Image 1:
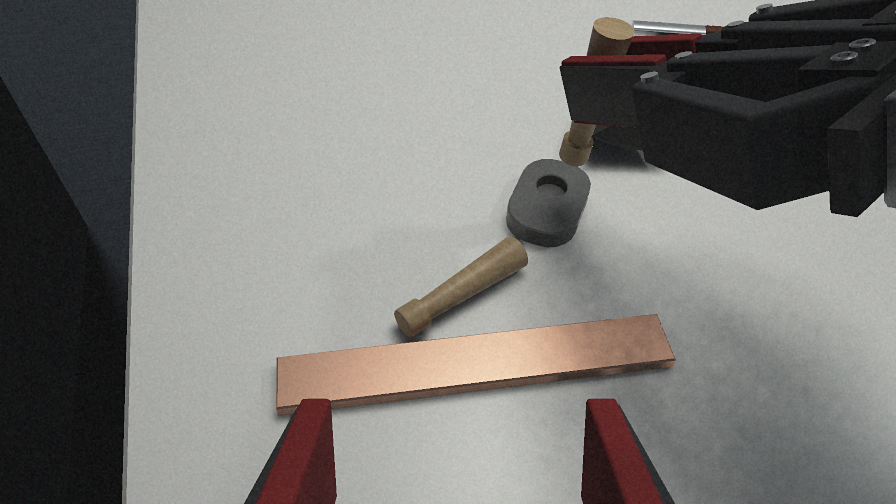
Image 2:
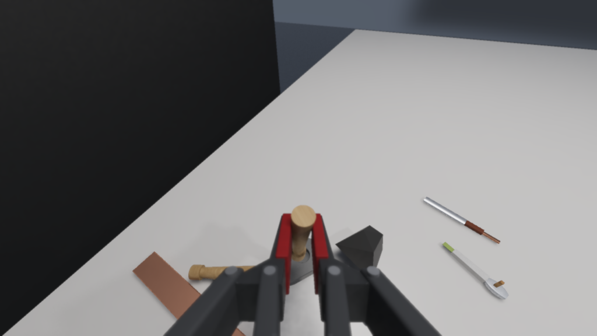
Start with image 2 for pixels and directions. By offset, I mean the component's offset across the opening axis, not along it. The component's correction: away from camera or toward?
Away from the camera.
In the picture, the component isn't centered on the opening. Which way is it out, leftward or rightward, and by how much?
Leftward, 3.7 mm
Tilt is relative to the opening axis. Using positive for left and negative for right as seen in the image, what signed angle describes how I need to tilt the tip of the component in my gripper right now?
-5°
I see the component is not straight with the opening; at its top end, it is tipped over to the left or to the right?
It is tipped to the right.
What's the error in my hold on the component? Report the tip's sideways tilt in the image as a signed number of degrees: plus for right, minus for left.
-5°
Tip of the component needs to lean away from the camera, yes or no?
No
